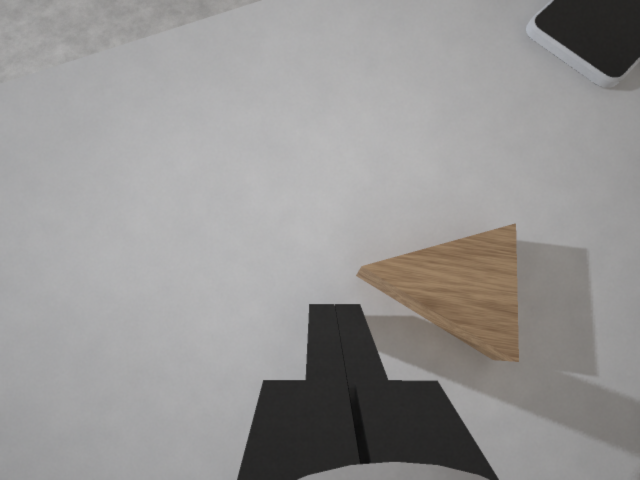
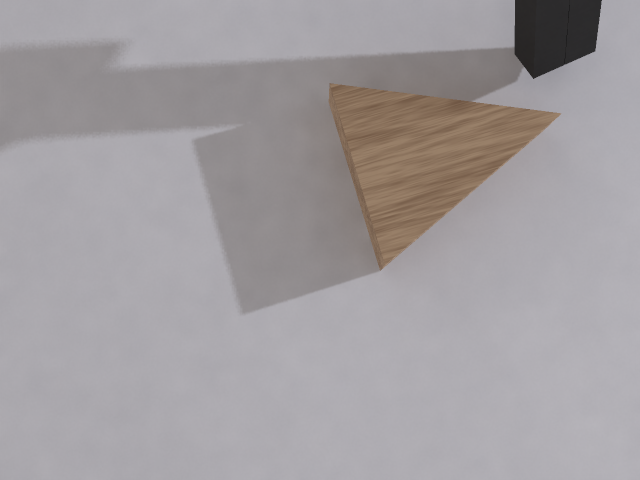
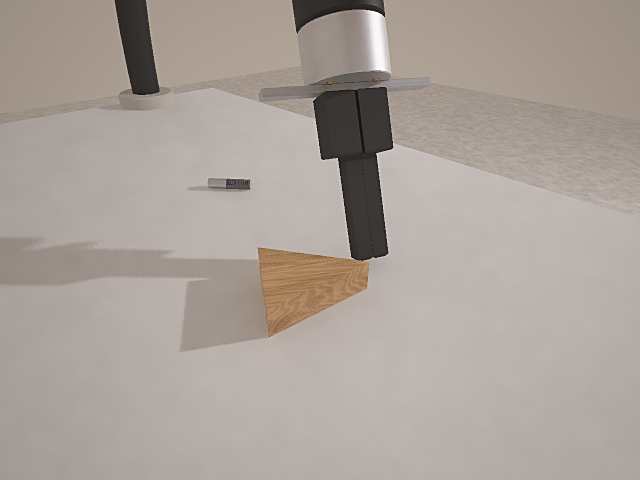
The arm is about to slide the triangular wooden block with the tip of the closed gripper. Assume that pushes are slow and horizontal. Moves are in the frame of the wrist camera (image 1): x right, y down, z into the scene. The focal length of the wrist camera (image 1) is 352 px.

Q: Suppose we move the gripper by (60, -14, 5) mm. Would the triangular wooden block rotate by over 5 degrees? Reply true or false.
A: true
